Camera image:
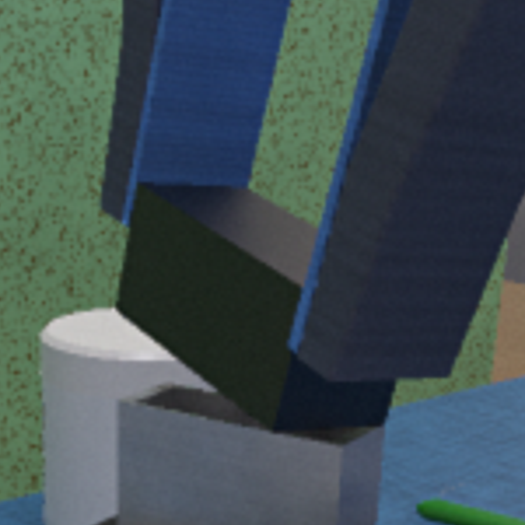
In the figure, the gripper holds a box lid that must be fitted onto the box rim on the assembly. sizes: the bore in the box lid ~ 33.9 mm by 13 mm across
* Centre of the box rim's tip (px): [248, 412]
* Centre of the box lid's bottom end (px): [242, 367]
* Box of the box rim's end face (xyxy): [116, 382, 385, 446]
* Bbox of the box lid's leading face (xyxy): [114, 311, 384, 435]
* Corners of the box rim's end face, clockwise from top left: [116, 400], [166, 382], [385, 424], [342, 446]
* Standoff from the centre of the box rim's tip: 4.3 mm
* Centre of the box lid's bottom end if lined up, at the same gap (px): [249, 378]
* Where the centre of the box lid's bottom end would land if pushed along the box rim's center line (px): [241, 399]

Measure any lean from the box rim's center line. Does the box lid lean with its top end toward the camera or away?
toward

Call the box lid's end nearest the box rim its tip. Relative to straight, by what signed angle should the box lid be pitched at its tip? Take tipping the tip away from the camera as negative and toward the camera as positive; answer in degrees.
+6°

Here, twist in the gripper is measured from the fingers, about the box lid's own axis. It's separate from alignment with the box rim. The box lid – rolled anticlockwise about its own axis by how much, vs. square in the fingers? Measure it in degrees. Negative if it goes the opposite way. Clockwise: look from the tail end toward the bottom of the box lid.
1

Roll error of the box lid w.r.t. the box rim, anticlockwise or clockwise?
Clockwise

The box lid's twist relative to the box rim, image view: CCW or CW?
CW

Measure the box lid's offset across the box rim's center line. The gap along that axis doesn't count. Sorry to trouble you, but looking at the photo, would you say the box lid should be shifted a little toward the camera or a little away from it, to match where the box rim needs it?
toward

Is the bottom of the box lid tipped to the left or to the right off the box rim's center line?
Left
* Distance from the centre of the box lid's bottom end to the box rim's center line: 5.8 mm
